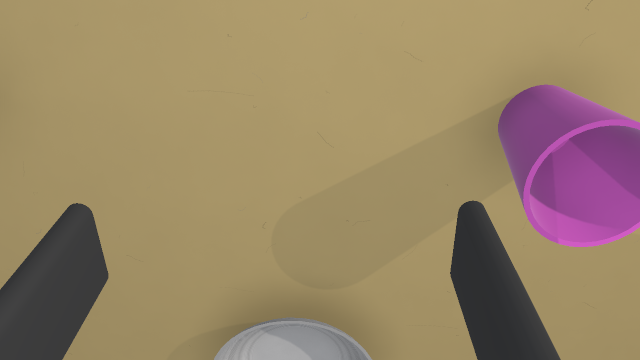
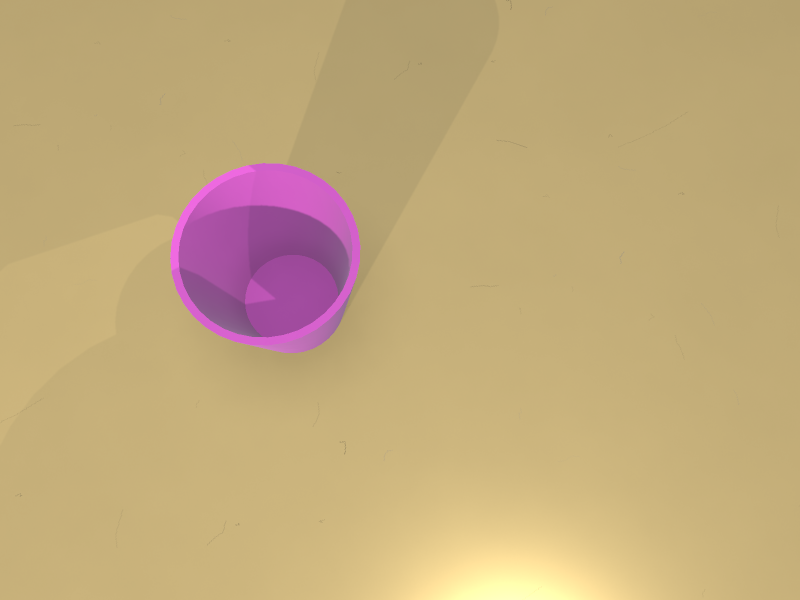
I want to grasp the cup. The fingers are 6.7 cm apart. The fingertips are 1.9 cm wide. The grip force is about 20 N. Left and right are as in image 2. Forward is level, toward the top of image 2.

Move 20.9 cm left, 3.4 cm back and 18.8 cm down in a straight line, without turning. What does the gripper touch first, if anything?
Nothing
